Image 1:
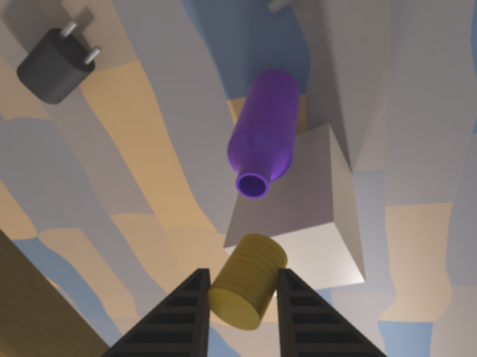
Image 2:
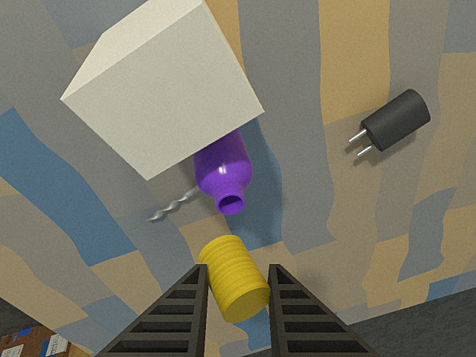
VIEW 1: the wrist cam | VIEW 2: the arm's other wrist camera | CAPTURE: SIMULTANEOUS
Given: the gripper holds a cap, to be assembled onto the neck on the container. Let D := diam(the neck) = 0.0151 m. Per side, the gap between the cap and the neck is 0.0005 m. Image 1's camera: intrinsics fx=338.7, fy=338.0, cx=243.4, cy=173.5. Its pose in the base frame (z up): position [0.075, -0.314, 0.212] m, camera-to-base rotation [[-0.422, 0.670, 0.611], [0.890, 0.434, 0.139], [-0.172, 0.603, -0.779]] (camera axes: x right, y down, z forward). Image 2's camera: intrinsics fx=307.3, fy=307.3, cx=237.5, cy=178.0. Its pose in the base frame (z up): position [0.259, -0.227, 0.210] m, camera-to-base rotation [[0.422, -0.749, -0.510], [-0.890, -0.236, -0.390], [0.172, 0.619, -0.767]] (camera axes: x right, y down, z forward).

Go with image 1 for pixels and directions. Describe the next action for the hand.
Swing the cap's rear end 15° right, pivoting on its leading end. Shift the cap 9.7 mm left and 3.7 mm towards the camera. Then push it straight on.
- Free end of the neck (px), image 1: (252, 186)
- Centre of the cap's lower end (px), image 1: (263, 252)
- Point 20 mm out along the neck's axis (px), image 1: (244, 218)
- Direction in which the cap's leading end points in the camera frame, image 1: [0.43, -0.54, 0.72]
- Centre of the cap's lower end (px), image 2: (220, 251)
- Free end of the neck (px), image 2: (230, 204)
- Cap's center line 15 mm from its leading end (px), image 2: (235, 281)
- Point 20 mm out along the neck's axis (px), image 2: (237, 234)
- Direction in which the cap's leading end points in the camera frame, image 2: [-0.43, -0.58, 0.69]
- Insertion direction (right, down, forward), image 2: [-0.17, -0.62, 0.77]
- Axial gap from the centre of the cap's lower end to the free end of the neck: 31.9 mm
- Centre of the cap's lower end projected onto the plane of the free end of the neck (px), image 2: (212, 199)
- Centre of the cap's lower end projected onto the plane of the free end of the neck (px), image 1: (272, 196)
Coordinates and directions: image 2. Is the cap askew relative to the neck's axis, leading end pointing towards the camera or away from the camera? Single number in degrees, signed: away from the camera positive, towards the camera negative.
-3
